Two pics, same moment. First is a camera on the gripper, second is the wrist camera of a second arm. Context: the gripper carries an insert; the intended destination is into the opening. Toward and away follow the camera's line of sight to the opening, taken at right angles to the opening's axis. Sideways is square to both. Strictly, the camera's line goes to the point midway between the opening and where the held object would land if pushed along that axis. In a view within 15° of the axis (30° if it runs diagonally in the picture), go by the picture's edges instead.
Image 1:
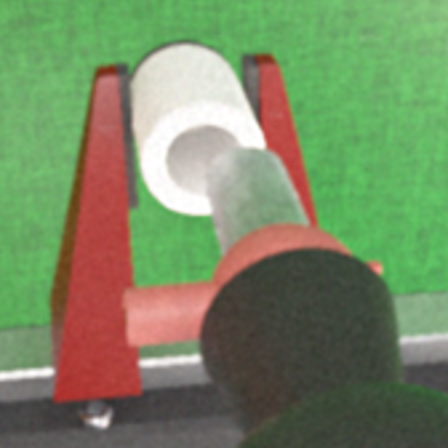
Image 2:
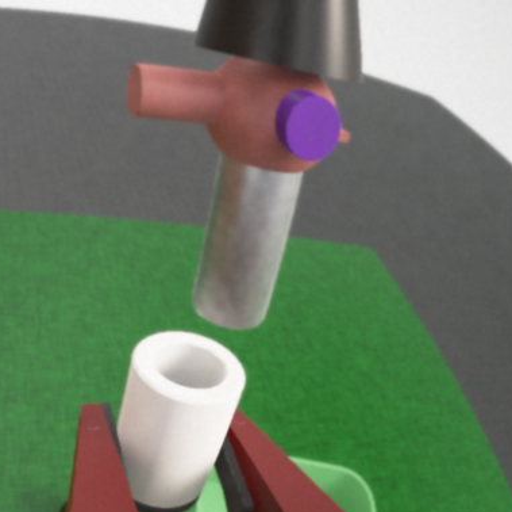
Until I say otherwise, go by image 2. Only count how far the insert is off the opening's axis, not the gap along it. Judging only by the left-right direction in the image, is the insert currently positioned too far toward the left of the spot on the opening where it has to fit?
No
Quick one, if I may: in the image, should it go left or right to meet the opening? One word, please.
left
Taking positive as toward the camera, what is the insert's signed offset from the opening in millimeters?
-2.7 mm
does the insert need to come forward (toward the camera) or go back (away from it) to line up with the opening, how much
forward, 2.7 mm
